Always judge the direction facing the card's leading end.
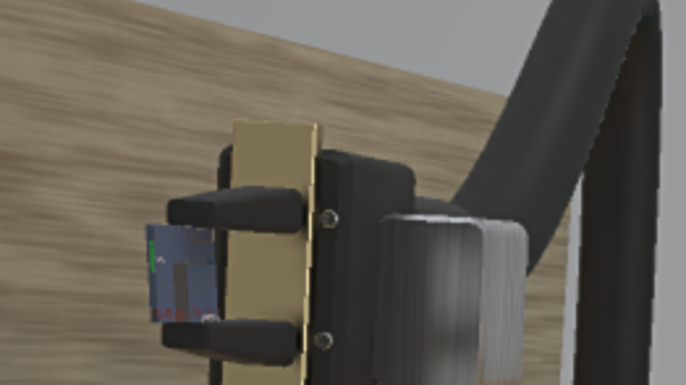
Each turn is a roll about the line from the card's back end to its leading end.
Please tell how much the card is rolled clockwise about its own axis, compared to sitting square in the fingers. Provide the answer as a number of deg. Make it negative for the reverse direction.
-5.9
